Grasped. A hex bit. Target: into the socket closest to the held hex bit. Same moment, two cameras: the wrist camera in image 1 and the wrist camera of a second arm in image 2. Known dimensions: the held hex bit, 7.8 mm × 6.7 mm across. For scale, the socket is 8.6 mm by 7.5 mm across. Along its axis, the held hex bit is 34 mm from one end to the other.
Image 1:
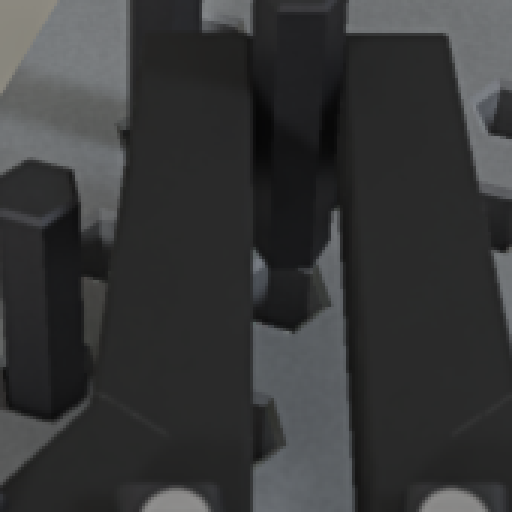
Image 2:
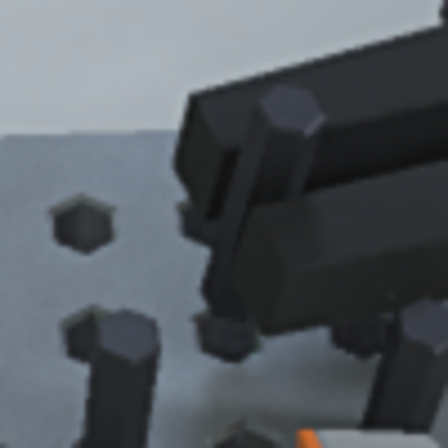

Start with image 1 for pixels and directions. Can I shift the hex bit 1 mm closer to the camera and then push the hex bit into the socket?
Not yet. Tilt the hex bit's top 4° farther from the camera, pivoting on its lower end. Roll it 17° clockwise, as seen from its top. Then make that move, and push it straight in.
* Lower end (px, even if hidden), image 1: (289, 243)
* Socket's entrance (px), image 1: (280, 291)
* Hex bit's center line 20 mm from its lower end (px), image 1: (295, 100)
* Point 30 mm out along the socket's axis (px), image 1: (301, 63)
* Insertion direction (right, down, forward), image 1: [-0.06, 0.77, 0.64]
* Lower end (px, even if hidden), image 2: (230, 299)
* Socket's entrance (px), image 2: (230, 333)
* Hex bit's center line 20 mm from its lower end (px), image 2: (264, 193)
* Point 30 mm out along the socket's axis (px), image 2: (261, 172)
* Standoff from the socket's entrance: 6 mm
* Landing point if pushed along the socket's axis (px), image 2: (224, 331)
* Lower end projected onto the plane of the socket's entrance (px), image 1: (285, 287)
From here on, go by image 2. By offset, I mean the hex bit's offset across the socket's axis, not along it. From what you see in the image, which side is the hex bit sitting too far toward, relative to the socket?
The left
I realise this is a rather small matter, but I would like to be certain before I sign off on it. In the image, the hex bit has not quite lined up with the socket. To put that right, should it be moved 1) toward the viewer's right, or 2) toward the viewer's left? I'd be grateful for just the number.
1
